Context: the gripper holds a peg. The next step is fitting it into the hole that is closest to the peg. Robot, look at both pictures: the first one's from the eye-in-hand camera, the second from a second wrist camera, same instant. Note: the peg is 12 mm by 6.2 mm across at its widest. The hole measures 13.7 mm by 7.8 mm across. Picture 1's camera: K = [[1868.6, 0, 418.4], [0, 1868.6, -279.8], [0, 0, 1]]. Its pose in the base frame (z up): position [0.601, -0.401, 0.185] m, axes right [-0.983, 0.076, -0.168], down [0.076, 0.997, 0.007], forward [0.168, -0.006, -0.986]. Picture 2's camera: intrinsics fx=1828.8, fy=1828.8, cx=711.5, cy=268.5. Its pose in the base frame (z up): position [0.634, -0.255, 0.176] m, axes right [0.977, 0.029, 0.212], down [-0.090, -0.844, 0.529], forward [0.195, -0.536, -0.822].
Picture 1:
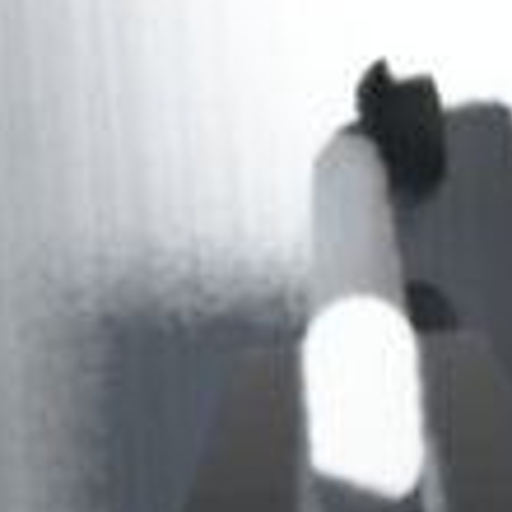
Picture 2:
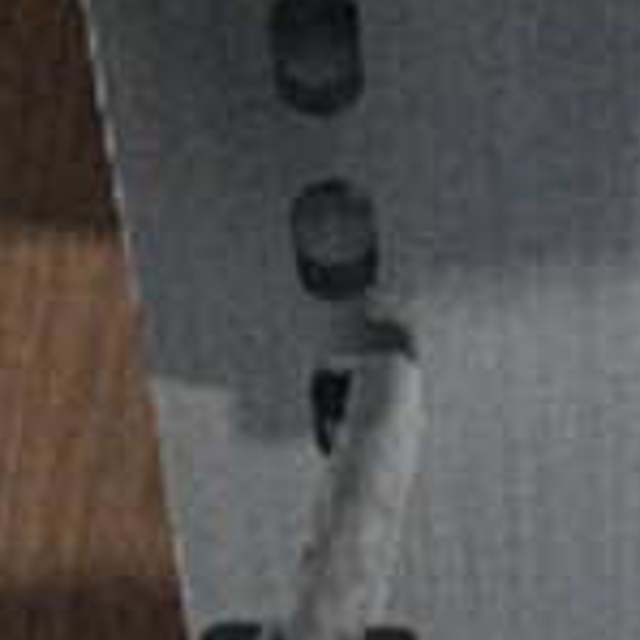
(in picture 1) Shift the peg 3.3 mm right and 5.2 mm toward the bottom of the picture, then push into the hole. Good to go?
No. That move goes the wrong way. Swing the peg's tail end 13° left and 2° toward the bottom of the picture, pivoting on its tip. Move the peg 3.3 mm right and 5.2 mm toward the top of the picture. Then guide it straight in.
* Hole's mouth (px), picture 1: x=400, y=130
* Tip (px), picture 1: x=349, y=204
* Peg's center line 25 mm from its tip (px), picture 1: x=355, y=284
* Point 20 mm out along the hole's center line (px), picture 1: x=353, y=188
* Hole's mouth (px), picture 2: x=351, y=411
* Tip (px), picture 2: x=389, y=401
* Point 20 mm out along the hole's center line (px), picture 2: x=362, y=541
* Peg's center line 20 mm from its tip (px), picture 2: x=353, y=541
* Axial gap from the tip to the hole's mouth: 5.7 mm
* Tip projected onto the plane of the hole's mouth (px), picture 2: x=385, y=368
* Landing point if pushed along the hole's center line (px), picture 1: x=362, y=187
